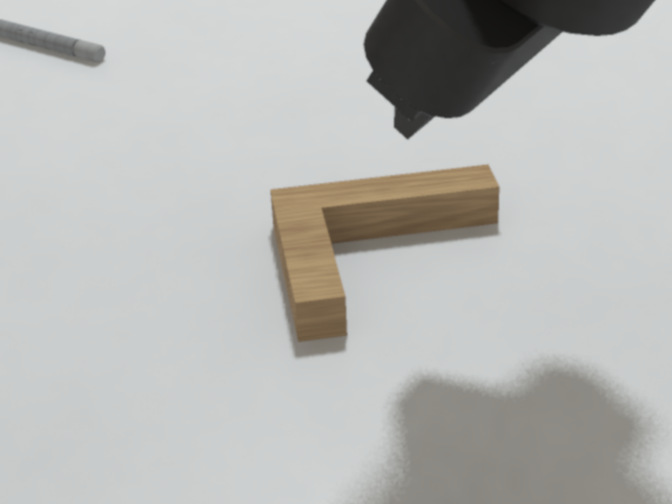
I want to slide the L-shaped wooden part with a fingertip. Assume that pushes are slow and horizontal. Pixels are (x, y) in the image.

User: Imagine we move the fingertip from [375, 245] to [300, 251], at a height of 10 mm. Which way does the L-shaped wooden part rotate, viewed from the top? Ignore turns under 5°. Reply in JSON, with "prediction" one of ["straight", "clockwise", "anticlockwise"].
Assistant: {"prediction": "clockwise"}
